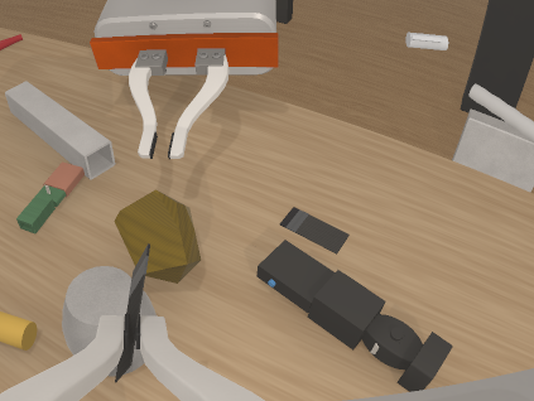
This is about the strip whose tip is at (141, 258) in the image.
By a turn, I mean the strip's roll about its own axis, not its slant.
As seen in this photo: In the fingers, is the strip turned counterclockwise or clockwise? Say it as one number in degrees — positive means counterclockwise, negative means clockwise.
-15
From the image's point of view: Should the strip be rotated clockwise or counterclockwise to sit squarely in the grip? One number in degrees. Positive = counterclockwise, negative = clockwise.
+15
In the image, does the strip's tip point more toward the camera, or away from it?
away
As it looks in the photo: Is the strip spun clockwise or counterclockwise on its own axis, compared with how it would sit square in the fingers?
clockwise
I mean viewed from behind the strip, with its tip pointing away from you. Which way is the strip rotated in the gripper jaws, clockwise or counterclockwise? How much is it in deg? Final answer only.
15° clockwise
